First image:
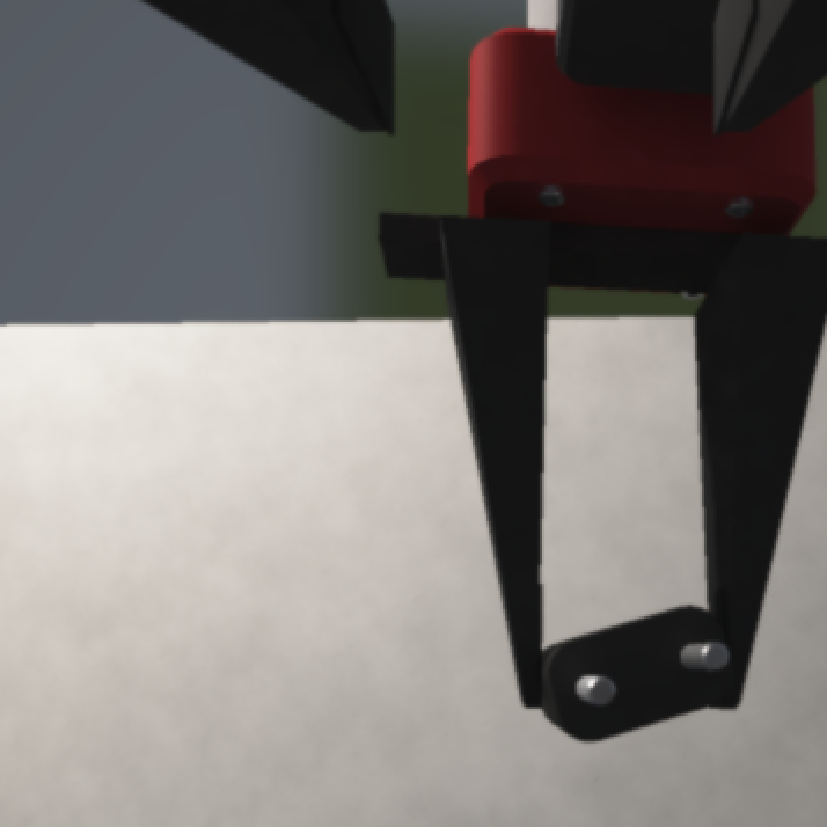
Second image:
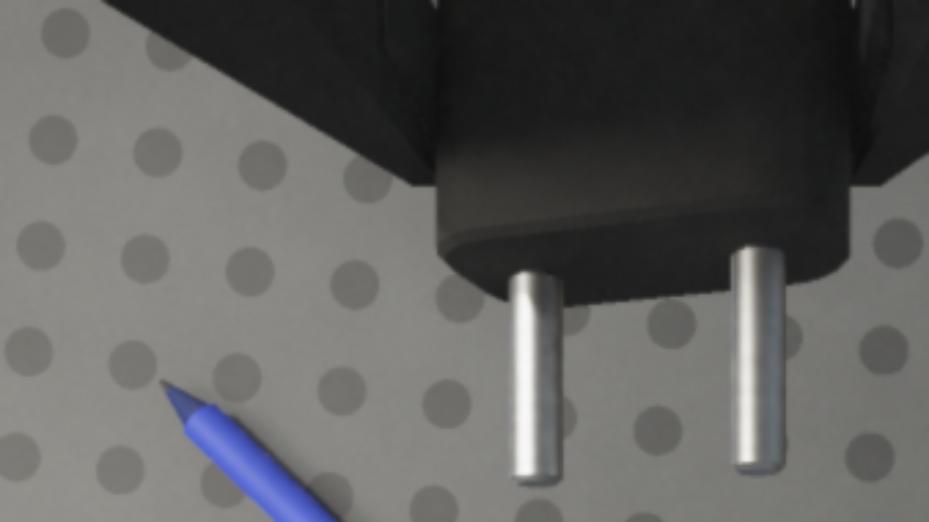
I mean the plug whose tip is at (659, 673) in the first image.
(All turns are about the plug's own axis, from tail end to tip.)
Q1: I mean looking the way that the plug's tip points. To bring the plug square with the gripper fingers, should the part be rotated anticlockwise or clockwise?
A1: Anticlockwise
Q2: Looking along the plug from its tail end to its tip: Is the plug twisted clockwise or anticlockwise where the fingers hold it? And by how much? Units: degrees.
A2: Clockwise, 17 degrees
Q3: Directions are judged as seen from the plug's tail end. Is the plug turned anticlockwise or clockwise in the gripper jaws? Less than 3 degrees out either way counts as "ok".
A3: Clockwise
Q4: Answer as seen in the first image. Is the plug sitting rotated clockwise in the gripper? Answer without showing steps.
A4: No
